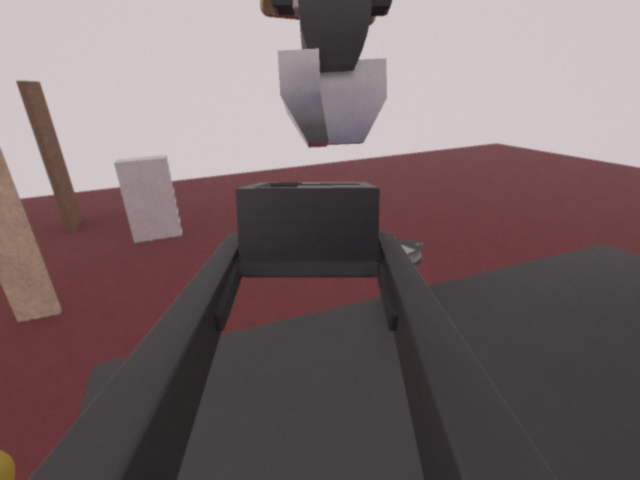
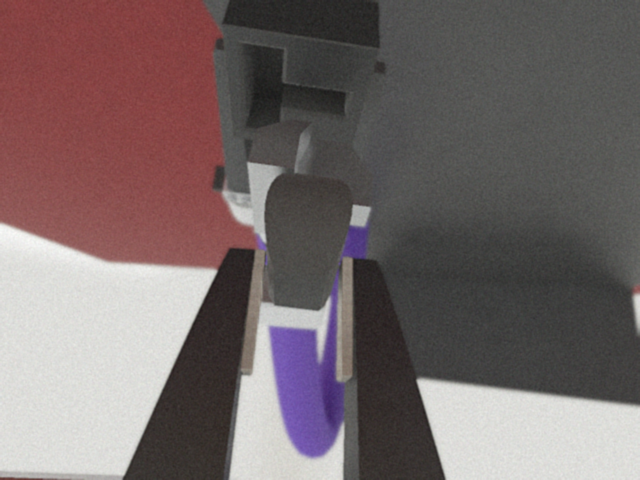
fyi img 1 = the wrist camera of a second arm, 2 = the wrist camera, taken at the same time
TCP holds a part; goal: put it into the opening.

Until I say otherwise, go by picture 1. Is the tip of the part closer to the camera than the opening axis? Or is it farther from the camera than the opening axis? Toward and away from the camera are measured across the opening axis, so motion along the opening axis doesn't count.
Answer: Closer
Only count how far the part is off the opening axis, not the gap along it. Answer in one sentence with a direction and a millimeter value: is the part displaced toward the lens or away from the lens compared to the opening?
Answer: It is displaced 4.7 mm toward the lens.
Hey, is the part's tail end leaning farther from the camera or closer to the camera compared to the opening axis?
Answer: Farther
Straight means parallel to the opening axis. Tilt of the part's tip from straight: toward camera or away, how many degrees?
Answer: Toward, 2°
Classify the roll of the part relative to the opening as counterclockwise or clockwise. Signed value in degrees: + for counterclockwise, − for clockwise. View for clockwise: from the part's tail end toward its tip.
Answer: +2
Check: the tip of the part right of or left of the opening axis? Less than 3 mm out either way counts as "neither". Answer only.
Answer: Right
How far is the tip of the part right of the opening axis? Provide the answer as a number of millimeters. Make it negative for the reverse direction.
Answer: +8.1
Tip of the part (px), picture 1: [335, 144]
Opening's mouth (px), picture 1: [310, 184]
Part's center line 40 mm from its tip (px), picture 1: [330, 2]
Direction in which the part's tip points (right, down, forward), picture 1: [0.05, 0.98, 0.17]
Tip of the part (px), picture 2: [318, 145]
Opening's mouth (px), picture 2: [296, 99]
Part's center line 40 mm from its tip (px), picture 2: [301, 268]
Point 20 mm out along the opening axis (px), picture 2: [289, 151]
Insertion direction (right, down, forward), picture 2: [0.06, -0.86, 0.50]
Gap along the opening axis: 12.5 mm
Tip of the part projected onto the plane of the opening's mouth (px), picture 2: [321, 115]
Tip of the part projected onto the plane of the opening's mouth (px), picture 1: [335, 185]
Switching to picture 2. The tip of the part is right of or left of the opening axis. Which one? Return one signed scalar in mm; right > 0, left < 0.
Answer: +8.1
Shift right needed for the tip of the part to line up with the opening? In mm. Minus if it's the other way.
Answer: -8.1
